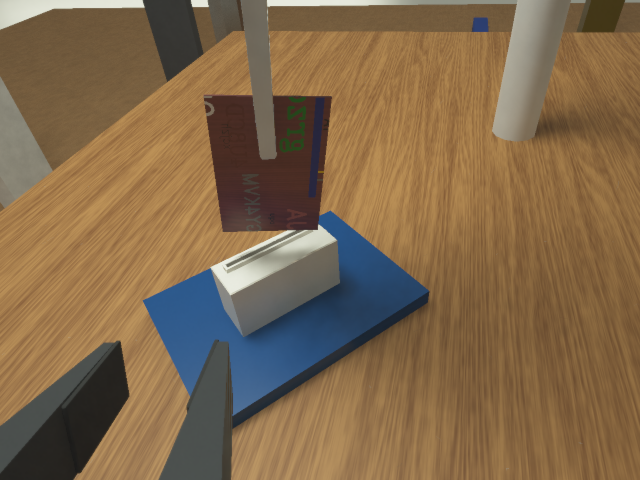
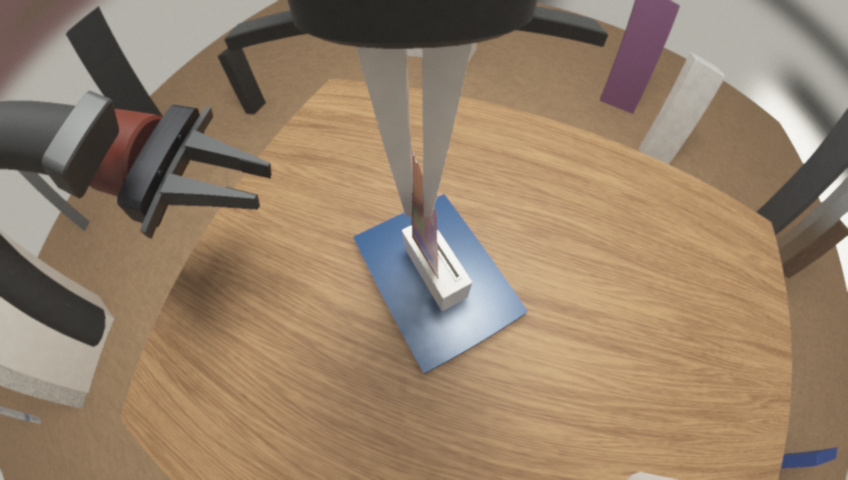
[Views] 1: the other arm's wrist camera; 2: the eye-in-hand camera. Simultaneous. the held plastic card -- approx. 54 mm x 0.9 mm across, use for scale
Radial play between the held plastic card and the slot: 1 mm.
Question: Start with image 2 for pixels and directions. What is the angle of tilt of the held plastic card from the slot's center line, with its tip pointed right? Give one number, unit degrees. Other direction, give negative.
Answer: +9
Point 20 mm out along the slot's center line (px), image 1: (263, 218)
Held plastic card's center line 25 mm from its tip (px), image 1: (270, 199)
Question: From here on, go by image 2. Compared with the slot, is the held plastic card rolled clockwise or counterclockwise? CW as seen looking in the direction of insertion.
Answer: Clockwise
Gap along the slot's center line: 1.3 cm
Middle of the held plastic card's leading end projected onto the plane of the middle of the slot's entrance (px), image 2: (437, 253)
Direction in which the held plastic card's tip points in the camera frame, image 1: [-0.07, 0.65, 0.76]
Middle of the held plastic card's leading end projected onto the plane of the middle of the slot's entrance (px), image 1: (274, 247)
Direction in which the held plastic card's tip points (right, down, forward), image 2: [0.19, 0.36, 0.91]
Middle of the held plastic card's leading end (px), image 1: (270, 230)
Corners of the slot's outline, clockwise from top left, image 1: (225, 264), (306, 225), (309, 227), (227, 267)
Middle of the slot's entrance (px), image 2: (440, 249)
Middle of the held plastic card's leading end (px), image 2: (437, 245)
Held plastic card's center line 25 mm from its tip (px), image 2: (431, 233)
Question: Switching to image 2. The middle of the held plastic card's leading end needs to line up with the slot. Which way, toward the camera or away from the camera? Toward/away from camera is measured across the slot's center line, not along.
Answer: Away
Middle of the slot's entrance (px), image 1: (269, 245)
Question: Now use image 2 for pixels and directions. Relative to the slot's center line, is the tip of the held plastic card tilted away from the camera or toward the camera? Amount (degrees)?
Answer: Away, 8°
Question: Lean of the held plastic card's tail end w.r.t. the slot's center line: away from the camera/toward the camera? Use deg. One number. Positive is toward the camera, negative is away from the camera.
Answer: +8
